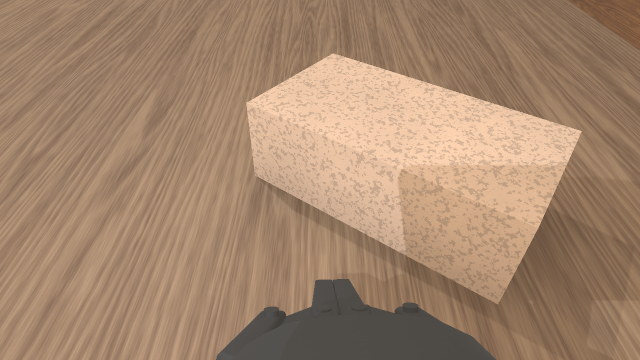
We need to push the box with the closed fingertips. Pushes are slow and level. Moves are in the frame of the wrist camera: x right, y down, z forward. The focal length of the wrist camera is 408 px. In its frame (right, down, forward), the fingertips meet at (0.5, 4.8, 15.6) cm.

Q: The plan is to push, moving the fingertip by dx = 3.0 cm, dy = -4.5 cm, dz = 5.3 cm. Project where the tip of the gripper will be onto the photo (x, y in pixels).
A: (387, 184)

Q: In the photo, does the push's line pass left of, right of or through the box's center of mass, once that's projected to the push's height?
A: Through it

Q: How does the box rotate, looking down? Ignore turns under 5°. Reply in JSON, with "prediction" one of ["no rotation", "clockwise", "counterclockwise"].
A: {"prediction": "no rotation"}
